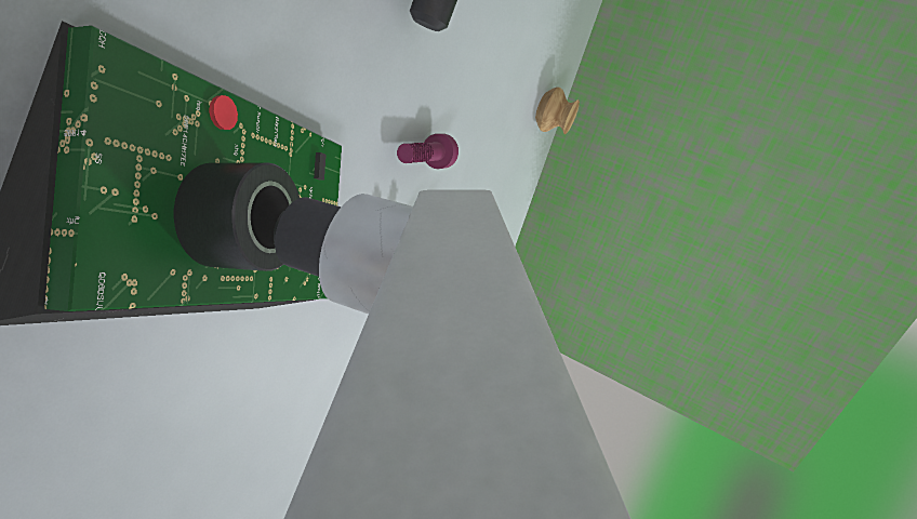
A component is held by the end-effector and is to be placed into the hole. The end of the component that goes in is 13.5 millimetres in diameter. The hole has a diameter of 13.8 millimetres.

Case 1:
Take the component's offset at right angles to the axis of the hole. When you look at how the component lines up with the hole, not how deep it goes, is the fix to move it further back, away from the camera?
Yes

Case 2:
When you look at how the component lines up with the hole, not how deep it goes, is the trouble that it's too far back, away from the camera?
No

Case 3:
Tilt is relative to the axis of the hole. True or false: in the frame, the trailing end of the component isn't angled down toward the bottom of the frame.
False

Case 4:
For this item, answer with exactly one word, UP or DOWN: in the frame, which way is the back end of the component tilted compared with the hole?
DOWN

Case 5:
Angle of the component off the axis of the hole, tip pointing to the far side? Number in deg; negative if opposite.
1.2

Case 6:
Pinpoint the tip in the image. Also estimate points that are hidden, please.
(290, 229)

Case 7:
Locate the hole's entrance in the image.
(271, 217)

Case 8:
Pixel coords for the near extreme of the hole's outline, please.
(250, 216)

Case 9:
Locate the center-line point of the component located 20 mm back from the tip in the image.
(382, 257)

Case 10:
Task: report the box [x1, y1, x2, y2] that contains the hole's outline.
[250, 185, 290, 248]

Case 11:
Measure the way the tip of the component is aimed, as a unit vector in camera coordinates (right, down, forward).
[-0.91, -0.27, 0.31]

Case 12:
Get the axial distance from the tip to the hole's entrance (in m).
0.013 m

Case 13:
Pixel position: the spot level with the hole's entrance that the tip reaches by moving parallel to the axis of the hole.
(233, 227)
